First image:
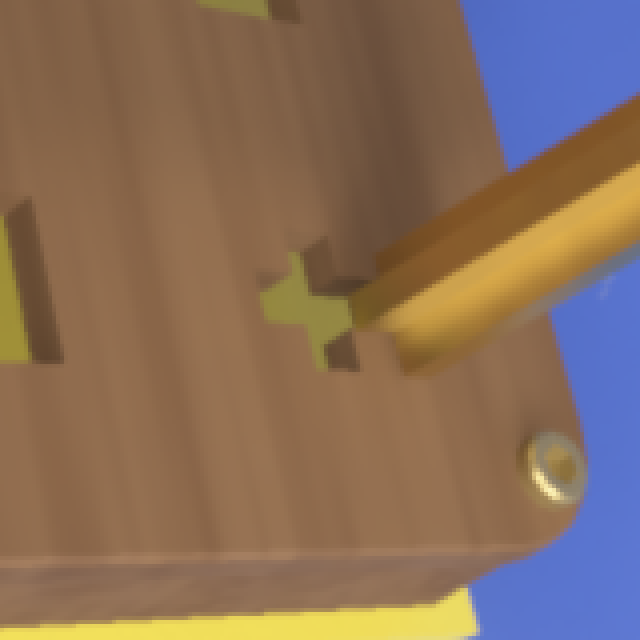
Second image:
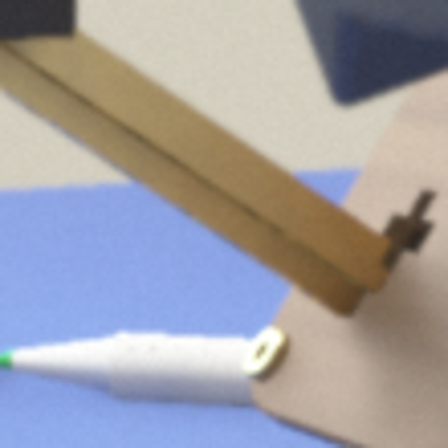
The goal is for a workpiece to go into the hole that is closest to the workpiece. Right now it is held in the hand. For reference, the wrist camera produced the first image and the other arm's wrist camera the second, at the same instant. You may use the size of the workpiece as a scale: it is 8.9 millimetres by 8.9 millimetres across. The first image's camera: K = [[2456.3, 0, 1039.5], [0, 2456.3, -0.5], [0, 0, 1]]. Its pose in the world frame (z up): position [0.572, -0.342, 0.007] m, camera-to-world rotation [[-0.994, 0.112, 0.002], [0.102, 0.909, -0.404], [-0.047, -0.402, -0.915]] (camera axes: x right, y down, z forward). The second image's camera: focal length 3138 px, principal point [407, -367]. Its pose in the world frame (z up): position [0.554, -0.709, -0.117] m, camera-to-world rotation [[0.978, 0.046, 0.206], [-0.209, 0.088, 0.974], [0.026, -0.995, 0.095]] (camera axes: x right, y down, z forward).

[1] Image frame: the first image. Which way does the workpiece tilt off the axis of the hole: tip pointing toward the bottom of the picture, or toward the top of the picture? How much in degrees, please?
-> 2° up

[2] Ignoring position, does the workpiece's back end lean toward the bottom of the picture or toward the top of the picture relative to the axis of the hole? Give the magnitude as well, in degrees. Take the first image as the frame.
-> 2° down

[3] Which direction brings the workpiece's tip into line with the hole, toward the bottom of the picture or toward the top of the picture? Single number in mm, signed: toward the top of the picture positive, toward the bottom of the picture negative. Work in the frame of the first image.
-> 3.9

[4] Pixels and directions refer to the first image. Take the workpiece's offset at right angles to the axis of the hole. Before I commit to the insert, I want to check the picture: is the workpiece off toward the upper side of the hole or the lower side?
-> It's off toward the lower side in the picture.

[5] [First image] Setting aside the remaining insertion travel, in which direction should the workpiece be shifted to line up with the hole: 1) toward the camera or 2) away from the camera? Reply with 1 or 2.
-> 1

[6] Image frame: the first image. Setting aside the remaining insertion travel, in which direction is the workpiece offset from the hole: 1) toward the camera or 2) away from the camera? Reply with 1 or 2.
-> 2
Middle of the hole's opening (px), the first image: [321, 300]
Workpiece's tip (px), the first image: [397, 318]
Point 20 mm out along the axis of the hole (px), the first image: [527, 159]
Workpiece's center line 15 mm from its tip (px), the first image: [553, 227]
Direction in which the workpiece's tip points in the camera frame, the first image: [-0.79, 0.46, 0.42]
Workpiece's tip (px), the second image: [368, 281]
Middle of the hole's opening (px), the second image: [405, 233]
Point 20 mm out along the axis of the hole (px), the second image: [255, 126]
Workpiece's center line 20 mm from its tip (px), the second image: [212, 177]
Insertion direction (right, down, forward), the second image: [0.74, 0.59, 0.31]
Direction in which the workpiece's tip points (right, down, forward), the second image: [0.77, 0.58, 0.28]
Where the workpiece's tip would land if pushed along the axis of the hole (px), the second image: [370, 283]
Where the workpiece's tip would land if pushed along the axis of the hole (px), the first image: [394, 321]

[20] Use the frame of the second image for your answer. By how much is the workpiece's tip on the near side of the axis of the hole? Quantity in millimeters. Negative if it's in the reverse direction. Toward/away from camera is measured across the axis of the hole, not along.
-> -0.2

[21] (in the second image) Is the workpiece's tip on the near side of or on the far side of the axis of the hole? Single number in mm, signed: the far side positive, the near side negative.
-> 0.2
